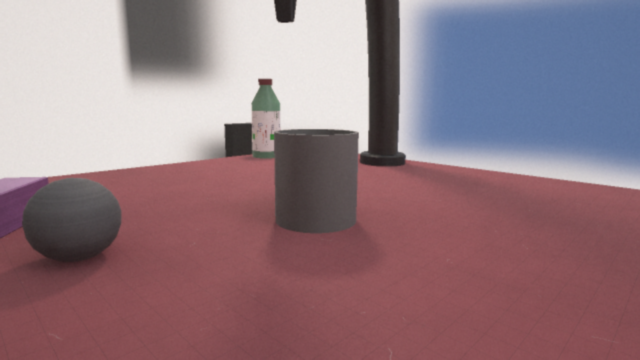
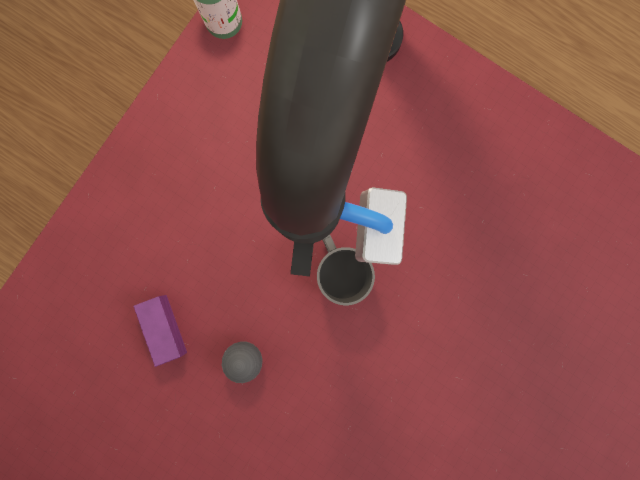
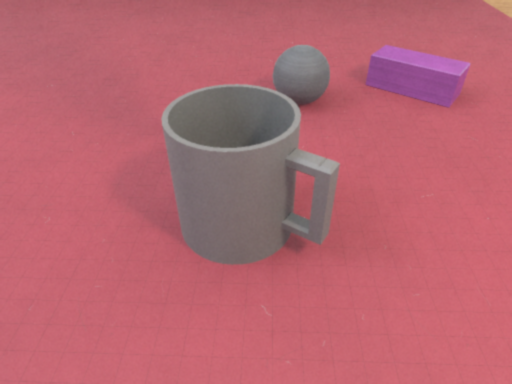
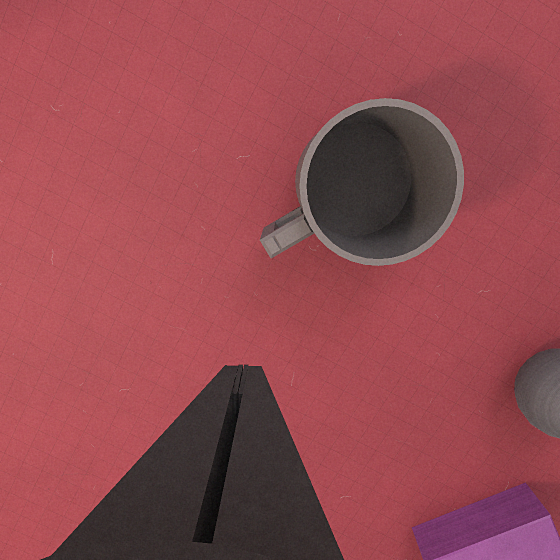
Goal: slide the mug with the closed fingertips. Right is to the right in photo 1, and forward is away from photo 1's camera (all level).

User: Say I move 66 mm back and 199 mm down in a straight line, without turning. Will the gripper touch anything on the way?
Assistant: Yes
